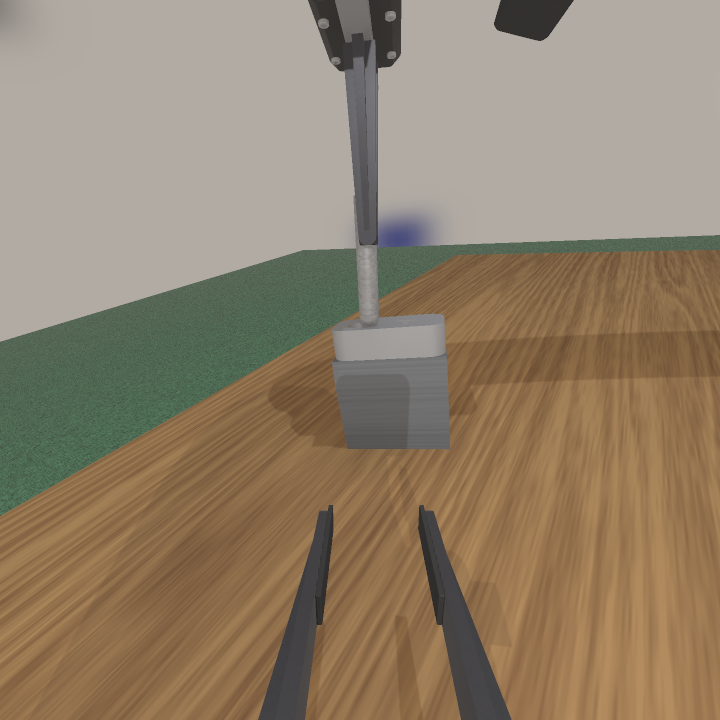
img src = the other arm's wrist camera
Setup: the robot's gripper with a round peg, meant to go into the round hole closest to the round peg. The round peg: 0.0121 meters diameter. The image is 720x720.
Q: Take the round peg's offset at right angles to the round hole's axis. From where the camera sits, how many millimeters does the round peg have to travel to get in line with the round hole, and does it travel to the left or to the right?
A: 7 mm, to the left
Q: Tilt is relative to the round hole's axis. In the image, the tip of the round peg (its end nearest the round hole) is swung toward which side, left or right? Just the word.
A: left
